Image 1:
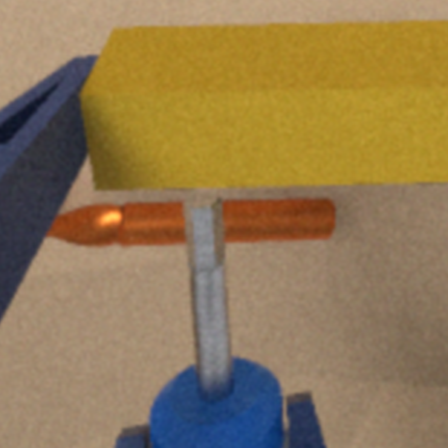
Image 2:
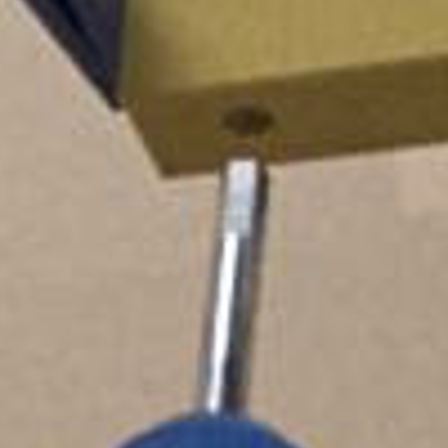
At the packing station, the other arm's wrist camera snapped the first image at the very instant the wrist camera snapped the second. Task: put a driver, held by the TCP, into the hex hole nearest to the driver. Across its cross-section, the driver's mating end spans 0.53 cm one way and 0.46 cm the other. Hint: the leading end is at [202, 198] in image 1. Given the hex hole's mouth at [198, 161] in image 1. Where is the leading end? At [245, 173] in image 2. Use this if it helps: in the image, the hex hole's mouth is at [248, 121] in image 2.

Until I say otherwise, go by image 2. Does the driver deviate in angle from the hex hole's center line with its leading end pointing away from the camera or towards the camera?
away

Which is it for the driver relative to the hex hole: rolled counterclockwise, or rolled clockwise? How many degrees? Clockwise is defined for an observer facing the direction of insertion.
Unclear from this view: somewhere between 15° clockwise and 13° counterclockwise. I'd look again from closer, or from another side.

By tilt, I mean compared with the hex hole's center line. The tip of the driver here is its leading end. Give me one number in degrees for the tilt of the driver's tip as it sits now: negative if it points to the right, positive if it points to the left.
-3°

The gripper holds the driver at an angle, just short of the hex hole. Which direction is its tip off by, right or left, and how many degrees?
Right, 3 degrees
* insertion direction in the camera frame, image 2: [0.00, -0.76, 0.65]
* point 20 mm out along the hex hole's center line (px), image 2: [240, 286]
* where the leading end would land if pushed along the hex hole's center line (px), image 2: [247, 121]
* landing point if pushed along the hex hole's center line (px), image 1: [197, 161]
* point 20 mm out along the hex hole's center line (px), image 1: [211, 274]
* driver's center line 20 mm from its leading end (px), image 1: [210, 318]

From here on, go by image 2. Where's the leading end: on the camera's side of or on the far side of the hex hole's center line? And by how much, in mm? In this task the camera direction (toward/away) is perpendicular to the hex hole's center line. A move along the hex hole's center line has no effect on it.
0.1 mm to the far side

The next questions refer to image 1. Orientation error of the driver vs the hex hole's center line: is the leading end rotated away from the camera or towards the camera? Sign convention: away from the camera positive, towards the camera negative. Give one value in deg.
5

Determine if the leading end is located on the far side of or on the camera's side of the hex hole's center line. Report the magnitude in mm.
0.1 mm to the far side

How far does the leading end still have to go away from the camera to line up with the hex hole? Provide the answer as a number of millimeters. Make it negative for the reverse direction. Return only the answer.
-0.1
